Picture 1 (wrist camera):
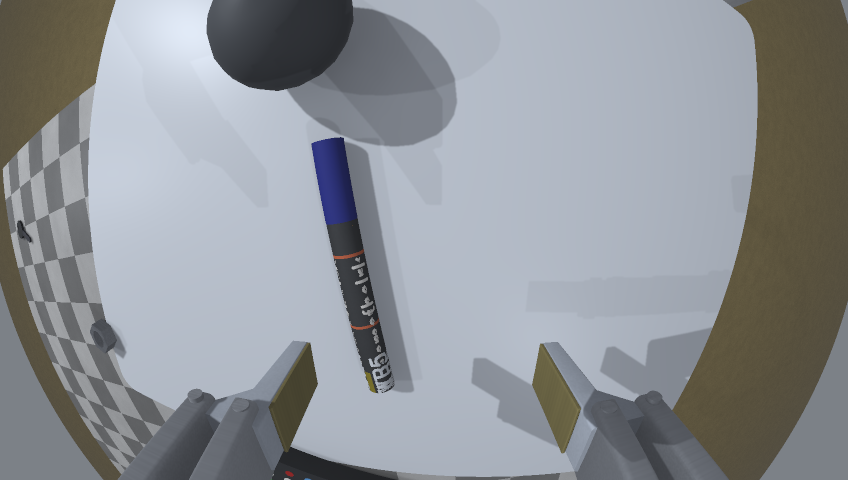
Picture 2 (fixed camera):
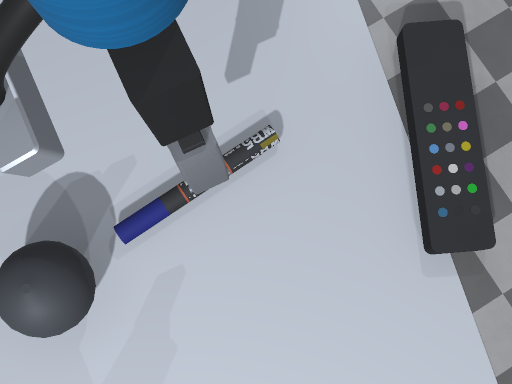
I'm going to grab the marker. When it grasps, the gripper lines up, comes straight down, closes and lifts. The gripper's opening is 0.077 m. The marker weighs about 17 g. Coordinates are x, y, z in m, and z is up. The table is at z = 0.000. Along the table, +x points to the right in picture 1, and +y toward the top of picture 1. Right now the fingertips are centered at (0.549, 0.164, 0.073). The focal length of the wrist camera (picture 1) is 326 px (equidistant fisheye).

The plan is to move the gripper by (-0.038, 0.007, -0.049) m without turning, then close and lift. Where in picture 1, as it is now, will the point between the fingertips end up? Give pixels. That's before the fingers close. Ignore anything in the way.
(345, 292)

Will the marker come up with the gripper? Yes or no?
No
